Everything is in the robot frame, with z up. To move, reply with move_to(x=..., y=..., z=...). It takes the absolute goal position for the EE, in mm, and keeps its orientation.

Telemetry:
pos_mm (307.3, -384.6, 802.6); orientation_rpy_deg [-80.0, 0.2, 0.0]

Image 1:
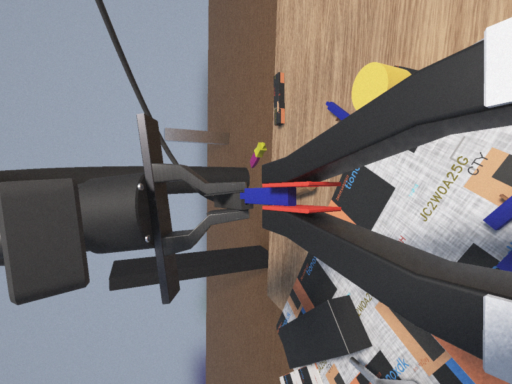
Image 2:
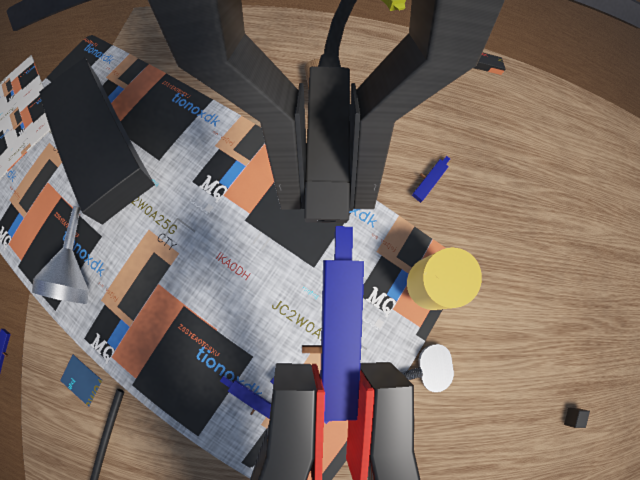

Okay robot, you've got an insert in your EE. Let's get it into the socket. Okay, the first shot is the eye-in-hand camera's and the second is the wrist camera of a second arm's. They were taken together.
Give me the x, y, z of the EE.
(307.3, -384.6, 802.6)
